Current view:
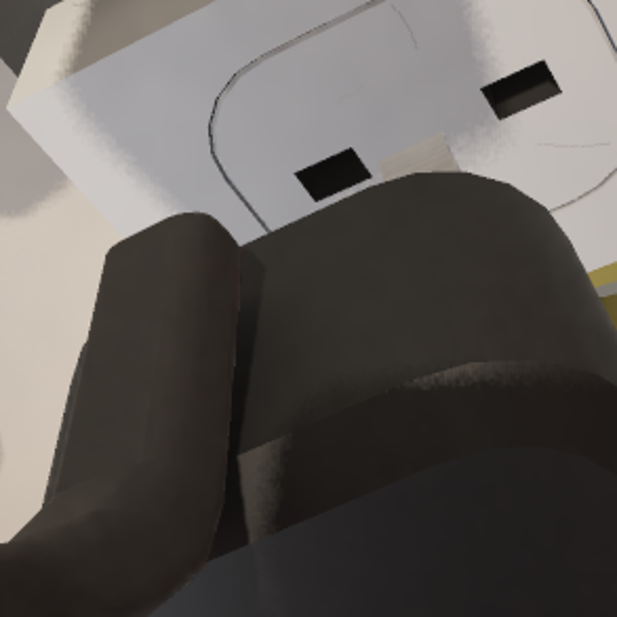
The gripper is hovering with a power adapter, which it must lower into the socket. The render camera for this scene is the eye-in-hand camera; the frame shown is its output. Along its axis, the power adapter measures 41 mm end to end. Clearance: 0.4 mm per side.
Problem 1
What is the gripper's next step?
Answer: Tilt the power adapter's tail end 4° left and 9° away from the camera, pivoting on its leading end. Twist it 4° counterclockwise, as seen from its tail end. Move the power adapter 12 mm right and 3 mm away from the camera. Then guide it straight in.
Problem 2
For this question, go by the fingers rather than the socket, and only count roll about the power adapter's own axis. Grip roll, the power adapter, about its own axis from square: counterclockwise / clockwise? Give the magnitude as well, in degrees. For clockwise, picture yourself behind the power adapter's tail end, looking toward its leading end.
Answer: clockwise, 9°
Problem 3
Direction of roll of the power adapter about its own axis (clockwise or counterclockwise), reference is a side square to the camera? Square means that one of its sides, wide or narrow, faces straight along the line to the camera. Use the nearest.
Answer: counterclockwise
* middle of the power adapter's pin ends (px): (310, 210)
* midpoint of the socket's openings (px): (424, 133)
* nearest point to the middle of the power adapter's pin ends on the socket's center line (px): (440, 220)
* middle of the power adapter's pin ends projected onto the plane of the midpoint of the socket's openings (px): (309, 124)
